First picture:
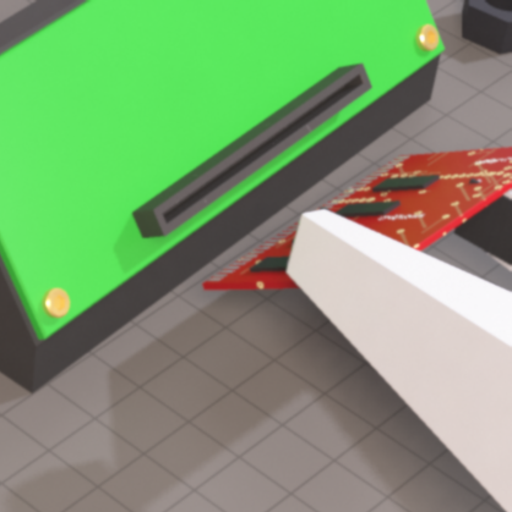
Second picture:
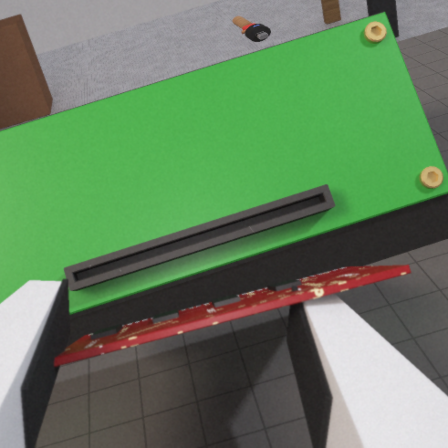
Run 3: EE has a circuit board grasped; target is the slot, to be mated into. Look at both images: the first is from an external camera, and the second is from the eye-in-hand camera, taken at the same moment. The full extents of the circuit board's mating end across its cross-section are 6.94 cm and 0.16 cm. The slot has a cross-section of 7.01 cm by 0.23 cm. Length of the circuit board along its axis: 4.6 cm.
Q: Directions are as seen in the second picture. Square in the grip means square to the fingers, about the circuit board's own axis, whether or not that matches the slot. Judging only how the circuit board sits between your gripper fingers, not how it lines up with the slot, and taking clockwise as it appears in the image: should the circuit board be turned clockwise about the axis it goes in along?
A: Yes

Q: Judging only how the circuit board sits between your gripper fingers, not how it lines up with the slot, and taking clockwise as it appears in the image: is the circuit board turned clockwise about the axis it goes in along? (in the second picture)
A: No

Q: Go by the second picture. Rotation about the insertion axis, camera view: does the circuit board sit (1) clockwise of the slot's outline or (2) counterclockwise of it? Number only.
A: 1

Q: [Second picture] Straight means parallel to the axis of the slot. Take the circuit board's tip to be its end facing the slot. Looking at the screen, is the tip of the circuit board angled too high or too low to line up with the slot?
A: Too high

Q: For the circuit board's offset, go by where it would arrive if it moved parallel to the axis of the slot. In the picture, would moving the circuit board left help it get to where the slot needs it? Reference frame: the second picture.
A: Yes

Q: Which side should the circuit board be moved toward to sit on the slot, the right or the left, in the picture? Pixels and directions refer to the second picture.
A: left

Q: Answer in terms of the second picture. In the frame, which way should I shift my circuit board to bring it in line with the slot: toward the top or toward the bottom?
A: top

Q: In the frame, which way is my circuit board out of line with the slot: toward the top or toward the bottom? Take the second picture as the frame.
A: bottom

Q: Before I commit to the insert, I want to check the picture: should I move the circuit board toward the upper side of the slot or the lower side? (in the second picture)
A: Move it toward the upper side in the picture.
